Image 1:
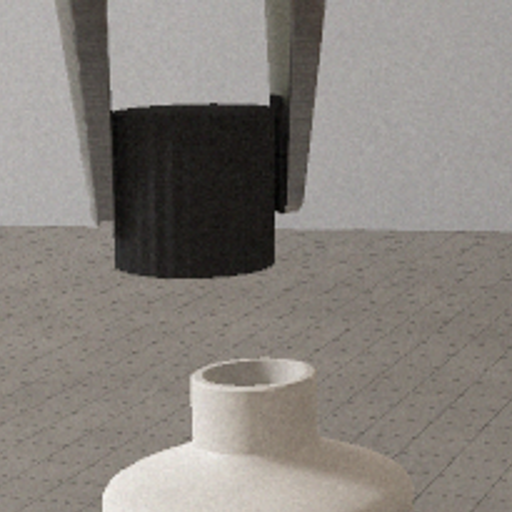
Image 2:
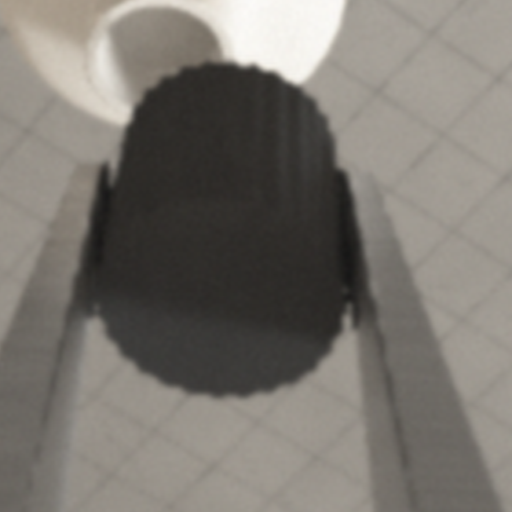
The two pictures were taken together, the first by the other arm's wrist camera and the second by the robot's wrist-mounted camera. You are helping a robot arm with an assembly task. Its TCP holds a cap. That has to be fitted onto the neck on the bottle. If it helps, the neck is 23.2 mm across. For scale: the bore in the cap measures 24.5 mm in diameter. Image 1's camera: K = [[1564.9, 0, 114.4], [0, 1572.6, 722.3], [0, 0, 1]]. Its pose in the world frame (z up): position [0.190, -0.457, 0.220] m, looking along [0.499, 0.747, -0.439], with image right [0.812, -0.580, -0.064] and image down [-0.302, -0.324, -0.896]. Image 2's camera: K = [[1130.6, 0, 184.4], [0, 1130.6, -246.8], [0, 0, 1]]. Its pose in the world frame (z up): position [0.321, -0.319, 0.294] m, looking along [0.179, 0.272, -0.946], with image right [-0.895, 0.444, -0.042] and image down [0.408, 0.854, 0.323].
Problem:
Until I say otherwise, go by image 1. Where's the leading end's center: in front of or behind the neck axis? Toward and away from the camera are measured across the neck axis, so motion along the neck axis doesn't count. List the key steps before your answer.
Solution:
Image 1: leading end at (194, 264), neck at (253, 372)
Image 2: leading end at (228, 151), neck at (160, 61)
Let g be the gap along the axis, d the offset away from image 1's camera, and s the offset to the right in image 1
s ≈ -10.0 mm
In image 1 it looks 19.1 mm out along the axis: 0.97 g + 0.24 d = 19.1
In image 2 it looks 10.4 mm out along the axis: 0.56 g + 0.82 d - 0.1 s = 10.4
Solving: g = 20.3 mm, d = -2.4 mm
=> In front
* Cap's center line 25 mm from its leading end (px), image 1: (193, 112)
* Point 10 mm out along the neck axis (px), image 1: (252, 317)
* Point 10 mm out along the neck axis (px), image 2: (156, 102)
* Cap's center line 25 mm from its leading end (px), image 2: (219, 299)
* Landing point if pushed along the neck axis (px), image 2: (229, 61)
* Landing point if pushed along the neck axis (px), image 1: (198, 378)
